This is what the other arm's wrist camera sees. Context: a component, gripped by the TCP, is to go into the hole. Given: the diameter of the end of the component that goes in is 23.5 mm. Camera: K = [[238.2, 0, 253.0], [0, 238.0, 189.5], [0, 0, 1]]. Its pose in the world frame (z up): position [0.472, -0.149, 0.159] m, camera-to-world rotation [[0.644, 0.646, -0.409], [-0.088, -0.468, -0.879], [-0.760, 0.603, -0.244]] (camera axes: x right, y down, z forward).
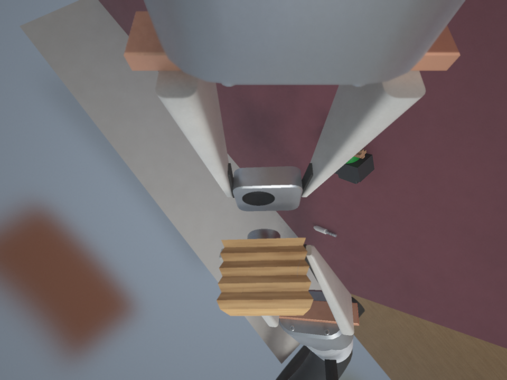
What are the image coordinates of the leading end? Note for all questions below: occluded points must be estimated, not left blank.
(263, 235)
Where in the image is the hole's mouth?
(258, 199)
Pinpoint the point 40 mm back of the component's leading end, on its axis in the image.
(265, 295)
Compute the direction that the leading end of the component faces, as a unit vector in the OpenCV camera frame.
[0.00, -0.84, 0.54]
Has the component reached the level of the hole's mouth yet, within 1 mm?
No
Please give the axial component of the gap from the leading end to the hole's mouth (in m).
0.0249 m
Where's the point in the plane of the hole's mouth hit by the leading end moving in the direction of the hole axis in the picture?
(263, 203)
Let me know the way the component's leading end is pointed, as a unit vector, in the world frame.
[-0.76, -0.08, -0.64]
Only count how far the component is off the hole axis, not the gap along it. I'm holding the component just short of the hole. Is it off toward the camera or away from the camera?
It's off away from the camera.
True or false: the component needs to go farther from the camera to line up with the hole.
False
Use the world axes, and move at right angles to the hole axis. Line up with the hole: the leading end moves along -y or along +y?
+y
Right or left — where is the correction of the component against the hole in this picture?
Left
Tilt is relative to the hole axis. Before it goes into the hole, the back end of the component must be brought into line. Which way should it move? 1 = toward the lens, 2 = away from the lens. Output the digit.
2
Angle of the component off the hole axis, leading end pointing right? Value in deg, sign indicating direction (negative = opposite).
-0.6
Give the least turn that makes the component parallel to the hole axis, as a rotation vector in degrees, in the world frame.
[3, -1, -4]
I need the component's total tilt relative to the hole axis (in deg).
4.9°
